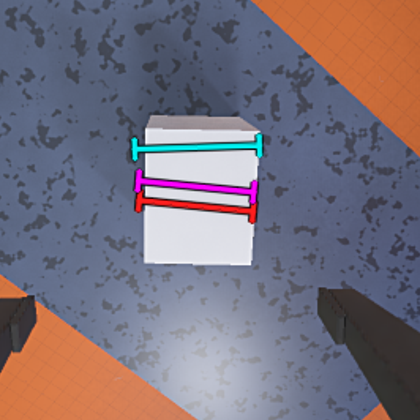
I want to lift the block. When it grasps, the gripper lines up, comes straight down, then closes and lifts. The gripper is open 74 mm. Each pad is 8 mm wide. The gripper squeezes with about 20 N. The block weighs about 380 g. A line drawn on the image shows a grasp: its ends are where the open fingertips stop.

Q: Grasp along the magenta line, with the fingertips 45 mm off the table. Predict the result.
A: It's held firmly, and lifts cleanly.
